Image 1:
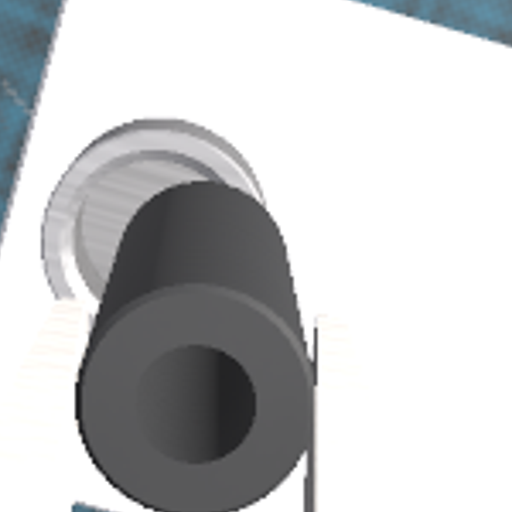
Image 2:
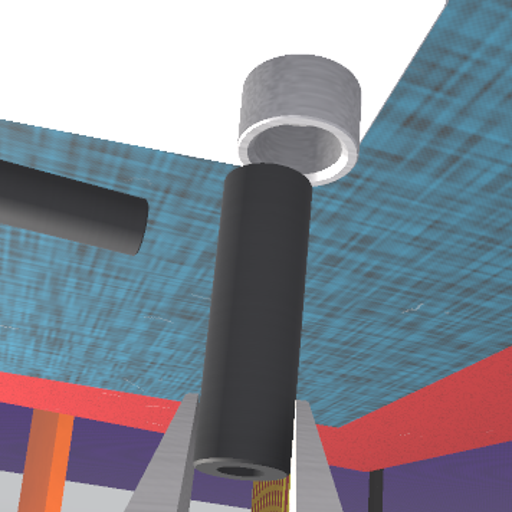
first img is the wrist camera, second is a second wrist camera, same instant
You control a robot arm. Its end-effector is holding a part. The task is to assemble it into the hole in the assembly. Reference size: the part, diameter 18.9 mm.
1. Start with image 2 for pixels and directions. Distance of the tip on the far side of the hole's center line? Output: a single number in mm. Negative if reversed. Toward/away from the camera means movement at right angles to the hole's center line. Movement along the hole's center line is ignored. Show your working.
Tip at [268, 188], hole at [297, 155]
Gap along the axis ≈ 8.8 mm
Pushed straight in, it lands at [271, 151]
Its miss has a component of 1.5 px to the near side
Scale that way ≈ 2.69 px/mm
Offset = 1.5 / 2.69 = 0.6 mm
Answer: -0.6
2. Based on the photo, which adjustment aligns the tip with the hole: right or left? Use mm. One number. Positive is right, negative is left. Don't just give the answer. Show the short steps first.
Tip at [268, 188], hole at [297, 155]
Gap along the axis ≈ 8.8 mm
Pushed straight in, it lands at [271, 151]
Its miss has a component of 26.4 px left
Scale that way ≈ 4.63 px/mm
Offset = 26.4 / 4.63 = 5.7 mm
Answer: 5.7
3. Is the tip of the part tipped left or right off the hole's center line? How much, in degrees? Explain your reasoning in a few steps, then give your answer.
Tip at [268, 188]
50 mm back along its center line: [246, 414]
If it were straight, that would be at [249, 414]
The difference has a component of 3.2 px left
At about 5.09 px/mm, that's 3.2 / 5.09 = 0.6 mm
Its back end leans asin(0.6 / 50) = 1° that way, so its tip points right
Answer: 1 deg right
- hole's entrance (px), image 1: [154, 245]
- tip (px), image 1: [202, 266]
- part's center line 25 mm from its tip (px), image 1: [200, 311]
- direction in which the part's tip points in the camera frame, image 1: [0.01, -0.21, 0.98]
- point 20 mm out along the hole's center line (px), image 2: [291, 238]
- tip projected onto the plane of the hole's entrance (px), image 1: [204, 252]
